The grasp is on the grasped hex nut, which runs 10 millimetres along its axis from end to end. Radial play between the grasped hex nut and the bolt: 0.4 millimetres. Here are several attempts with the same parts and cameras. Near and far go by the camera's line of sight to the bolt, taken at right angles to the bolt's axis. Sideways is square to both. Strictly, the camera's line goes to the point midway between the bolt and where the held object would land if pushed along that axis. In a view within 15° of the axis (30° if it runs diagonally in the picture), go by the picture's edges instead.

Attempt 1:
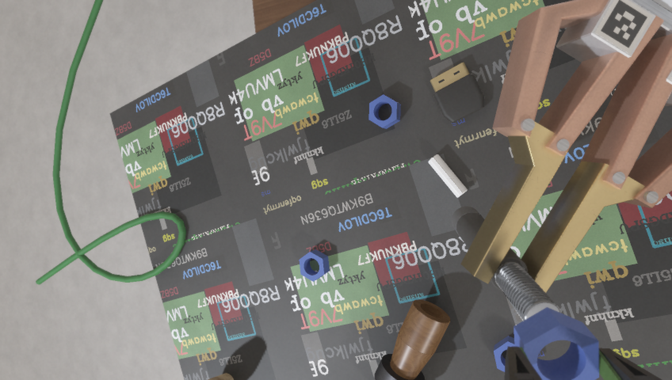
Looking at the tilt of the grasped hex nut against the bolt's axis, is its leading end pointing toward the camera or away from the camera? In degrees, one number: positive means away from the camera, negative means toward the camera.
5
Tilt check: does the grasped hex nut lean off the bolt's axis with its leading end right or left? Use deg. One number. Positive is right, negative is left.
2
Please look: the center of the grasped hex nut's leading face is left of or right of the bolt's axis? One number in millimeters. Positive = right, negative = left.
-3
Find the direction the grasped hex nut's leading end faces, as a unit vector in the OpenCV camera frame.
[0.11, -0.21, 0.97]
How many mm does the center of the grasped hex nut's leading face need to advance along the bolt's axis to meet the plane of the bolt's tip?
13 mm

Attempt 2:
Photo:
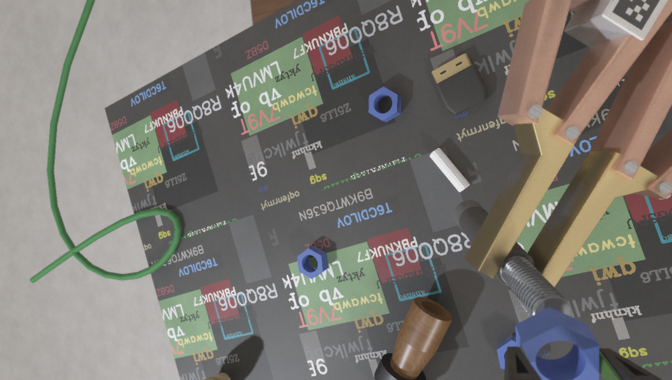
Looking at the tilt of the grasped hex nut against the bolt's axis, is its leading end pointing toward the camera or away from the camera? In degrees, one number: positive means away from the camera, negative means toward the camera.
7
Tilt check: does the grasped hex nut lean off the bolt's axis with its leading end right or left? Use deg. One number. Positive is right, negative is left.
7
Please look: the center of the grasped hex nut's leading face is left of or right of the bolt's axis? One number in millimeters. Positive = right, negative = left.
-5
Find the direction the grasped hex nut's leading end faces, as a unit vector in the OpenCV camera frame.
[0.19, -0.24, 0.95]
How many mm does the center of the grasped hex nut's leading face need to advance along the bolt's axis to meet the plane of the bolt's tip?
6 mm

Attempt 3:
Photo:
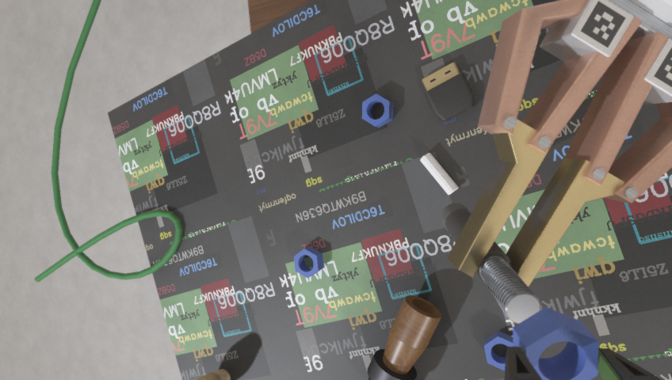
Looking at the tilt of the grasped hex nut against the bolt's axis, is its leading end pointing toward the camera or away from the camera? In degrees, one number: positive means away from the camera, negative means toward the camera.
0
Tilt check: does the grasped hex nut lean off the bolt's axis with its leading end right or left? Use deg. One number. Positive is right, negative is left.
0
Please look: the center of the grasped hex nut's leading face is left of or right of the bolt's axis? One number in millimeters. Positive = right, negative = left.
0
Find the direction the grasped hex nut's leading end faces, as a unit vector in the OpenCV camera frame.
[0.03, -0.26, 0.97]
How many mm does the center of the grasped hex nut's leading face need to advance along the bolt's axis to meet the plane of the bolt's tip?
17 mm

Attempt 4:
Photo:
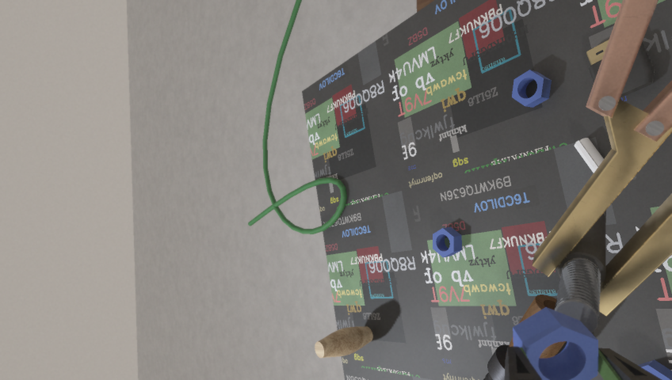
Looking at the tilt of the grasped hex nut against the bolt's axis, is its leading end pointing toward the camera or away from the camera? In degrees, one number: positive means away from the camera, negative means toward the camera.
3
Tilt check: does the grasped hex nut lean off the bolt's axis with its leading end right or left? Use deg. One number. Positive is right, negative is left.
-29
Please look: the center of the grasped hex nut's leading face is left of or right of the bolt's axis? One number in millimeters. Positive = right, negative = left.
-7
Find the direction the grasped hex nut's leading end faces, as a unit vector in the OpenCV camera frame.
[0.03, -0.26, 0.97]
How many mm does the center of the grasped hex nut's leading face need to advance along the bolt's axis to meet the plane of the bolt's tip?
5 mm

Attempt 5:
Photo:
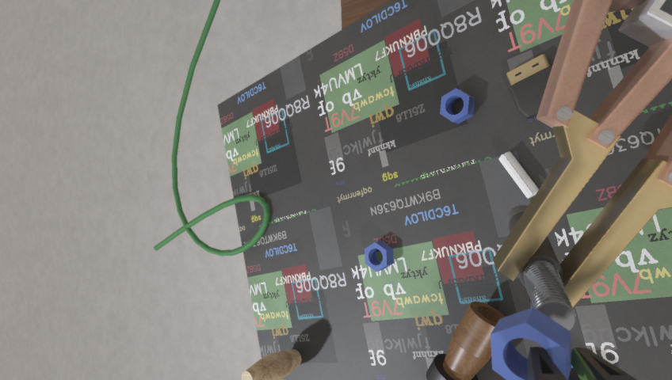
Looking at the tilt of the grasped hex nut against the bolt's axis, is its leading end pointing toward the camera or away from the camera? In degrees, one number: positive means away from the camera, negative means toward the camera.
6
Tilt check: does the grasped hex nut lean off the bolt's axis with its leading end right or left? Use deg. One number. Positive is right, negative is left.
16
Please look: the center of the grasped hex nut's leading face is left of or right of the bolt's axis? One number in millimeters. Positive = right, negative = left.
-7
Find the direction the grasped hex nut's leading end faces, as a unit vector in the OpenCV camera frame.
[0.57, -0.21, 0.80]
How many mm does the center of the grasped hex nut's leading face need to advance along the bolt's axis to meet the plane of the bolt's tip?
7 mm

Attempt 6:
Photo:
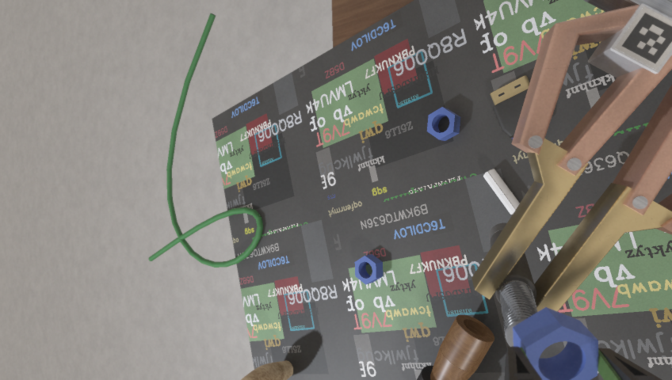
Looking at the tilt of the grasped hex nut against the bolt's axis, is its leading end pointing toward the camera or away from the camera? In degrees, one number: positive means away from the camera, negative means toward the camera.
-6
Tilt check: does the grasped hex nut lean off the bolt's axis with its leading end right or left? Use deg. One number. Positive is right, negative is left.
-14
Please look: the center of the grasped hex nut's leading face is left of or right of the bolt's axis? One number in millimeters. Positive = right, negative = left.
6
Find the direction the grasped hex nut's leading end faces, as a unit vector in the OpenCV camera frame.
[0.03, -0.26, 0.97]
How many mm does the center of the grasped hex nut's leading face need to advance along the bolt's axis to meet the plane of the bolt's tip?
8 mm

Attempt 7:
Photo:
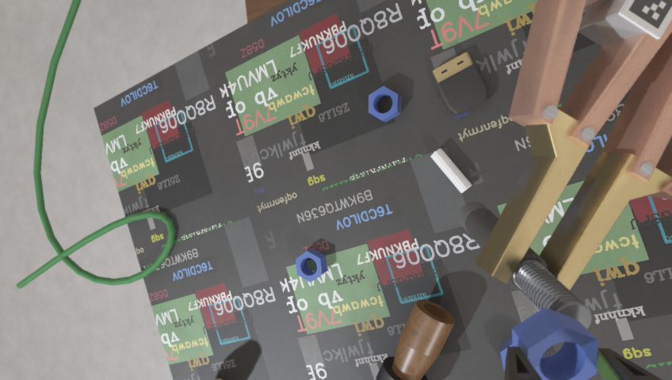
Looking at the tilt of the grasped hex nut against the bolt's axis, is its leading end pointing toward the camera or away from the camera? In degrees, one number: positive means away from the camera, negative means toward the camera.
-2
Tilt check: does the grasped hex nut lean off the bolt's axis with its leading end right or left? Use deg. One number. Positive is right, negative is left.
-2
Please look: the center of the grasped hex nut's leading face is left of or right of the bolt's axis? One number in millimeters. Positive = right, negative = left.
-10
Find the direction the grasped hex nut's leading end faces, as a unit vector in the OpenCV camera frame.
[-0.05, -0.27, 0.96]
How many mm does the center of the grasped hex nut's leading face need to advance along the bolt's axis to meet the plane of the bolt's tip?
2 mm
